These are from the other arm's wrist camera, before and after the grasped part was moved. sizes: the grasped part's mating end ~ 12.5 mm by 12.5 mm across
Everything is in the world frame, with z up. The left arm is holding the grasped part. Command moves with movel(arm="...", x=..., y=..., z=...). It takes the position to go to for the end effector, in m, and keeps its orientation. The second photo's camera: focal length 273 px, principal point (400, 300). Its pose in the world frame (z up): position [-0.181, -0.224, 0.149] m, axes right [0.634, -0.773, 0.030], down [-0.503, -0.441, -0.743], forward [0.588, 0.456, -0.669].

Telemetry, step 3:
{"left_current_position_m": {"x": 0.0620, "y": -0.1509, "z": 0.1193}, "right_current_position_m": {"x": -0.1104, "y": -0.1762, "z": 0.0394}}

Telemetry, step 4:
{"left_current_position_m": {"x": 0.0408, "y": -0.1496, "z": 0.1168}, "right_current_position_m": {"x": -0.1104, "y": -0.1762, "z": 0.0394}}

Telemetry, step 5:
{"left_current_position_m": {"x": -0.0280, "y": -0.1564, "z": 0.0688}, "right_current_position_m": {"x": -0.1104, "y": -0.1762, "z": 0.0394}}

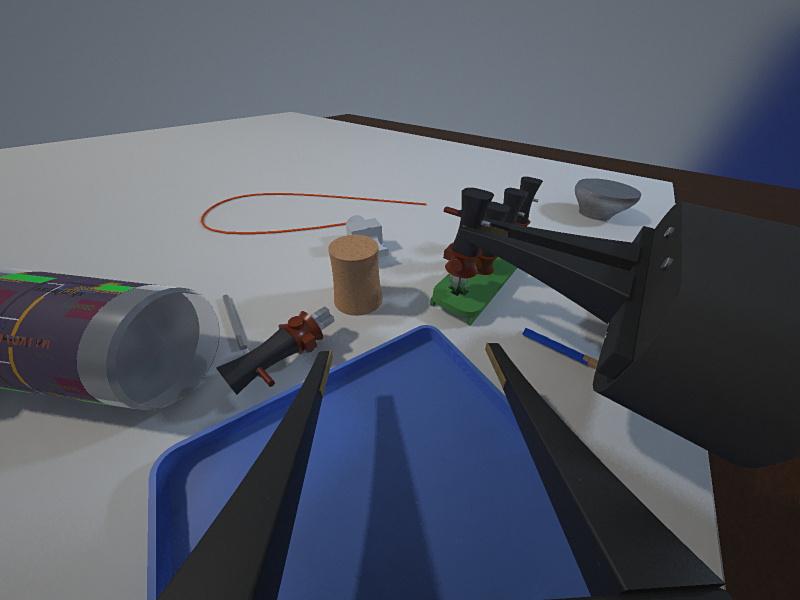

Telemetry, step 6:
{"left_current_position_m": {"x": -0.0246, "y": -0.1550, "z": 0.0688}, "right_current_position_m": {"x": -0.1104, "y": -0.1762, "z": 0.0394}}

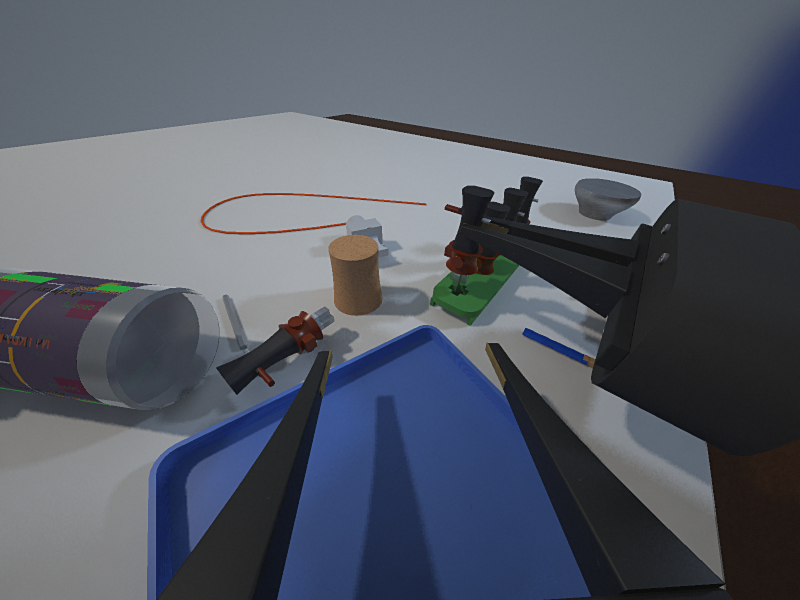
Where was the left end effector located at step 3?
{"x": 0.0620, "y": -0.1509, "z": 0.1193}

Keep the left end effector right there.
movel(arm="left", x=-0.0246, y=-0.1550, z=0.0688)
